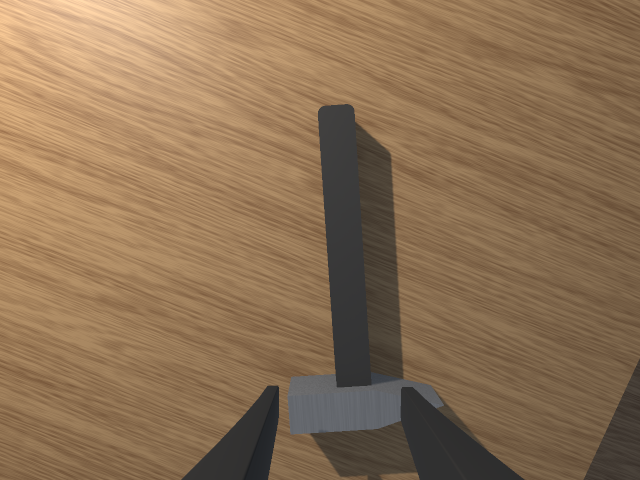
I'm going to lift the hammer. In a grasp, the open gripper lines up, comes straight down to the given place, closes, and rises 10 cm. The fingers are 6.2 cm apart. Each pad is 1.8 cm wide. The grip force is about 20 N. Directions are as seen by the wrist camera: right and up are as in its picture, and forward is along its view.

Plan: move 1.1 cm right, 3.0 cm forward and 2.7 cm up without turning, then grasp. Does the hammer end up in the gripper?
Yes.
